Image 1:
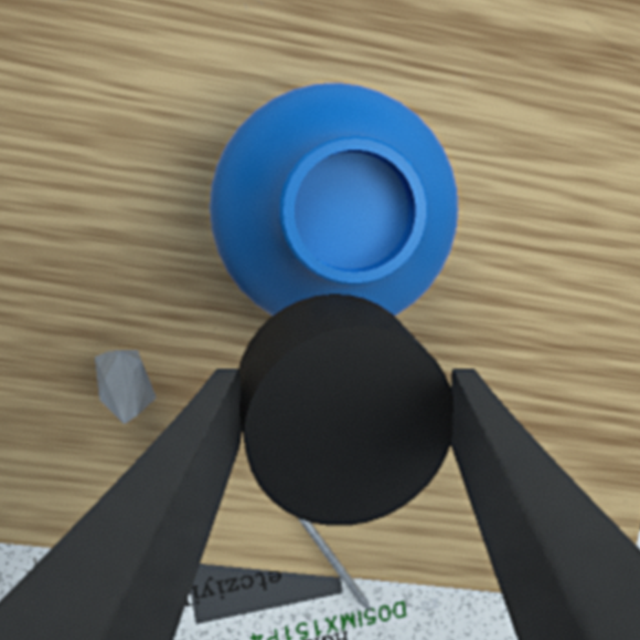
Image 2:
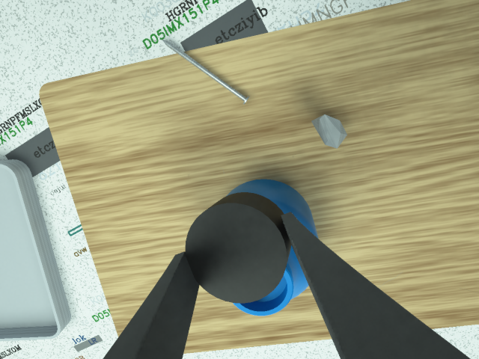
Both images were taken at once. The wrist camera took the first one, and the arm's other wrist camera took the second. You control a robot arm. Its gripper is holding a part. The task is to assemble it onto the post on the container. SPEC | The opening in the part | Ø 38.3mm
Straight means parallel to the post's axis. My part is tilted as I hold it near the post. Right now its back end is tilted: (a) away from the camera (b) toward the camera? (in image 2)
b
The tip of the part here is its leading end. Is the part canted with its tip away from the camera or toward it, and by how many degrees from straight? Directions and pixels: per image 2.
Tip away from the camera, 5°
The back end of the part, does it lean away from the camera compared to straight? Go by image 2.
No
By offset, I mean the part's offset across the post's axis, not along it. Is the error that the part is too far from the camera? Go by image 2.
No
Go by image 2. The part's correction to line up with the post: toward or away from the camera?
Away
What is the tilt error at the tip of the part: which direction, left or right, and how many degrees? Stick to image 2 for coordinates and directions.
Right, 8°
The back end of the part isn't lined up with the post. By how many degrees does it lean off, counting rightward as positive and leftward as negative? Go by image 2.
-8°
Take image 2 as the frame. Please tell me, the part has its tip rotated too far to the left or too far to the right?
Too far to the right.
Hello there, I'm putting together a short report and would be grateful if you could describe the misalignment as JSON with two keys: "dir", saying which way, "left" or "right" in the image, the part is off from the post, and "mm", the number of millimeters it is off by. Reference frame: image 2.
{"dir": "left", "mm": 9.3}
